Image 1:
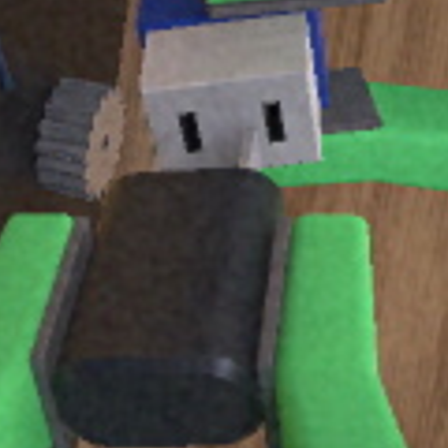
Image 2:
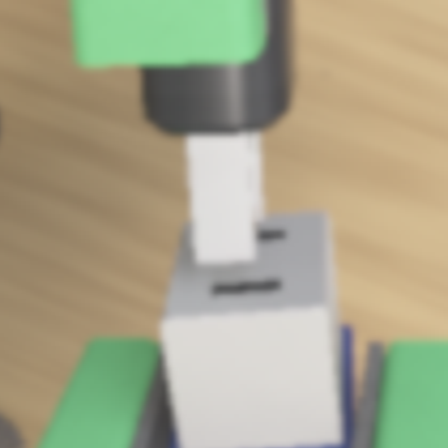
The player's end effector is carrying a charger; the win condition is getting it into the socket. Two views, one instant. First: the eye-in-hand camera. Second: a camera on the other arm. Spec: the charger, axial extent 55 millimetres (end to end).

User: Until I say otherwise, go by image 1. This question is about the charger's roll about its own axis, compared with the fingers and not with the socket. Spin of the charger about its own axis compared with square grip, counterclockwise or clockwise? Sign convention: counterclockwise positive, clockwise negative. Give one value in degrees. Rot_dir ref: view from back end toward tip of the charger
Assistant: +3
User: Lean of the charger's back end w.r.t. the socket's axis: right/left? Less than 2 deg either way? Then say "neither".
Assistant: left
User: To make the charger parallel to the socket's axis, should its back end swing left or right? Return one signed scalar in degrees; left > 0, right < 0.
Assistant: -6
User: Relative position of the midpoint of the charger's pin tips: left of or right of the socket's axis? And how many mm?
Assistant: 2.9 mm left
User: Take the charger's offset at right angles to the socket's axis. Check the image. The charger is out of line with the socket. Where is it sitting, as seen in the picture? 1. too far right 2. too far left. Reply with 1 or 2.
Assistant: 2
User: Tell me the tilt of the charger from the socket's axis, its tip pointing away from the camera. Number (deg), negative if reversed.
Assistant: +2
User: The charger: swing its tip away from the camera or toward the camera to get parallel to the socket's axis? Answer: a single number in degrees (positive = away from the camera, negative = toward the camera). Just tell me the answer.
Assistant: -2
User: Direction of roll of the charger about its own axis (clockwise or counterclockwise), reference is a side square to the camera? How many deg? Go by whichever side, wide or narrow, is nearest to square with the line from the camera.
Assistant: 19 deg counterclockwise
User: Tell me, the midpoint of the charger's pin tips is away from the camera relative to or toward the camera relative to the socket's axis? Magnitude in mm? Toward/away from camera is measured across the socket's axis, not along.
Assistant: 2.8 mm away
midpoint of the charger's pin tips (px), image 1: (212, 145)
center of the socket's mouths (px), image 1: (232, 127)
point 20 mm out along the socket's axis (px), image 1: (229, 213)
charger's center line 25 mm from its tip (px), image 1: (188, 251)
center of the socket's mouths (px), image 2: (249, 261)
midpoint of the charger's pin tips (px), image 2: (231, 242)
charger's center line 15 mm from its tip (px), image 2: (223, 111)
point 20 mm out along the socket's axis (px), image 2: (229, 88)
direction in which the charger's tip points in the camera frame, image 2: [-0.01, 0.93, 0.37]
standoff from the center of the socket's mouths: 0.9 mm
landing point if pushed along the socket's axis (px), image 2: (232, 249)
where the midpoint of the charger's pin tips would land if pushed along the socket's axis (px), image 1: (212, 141)
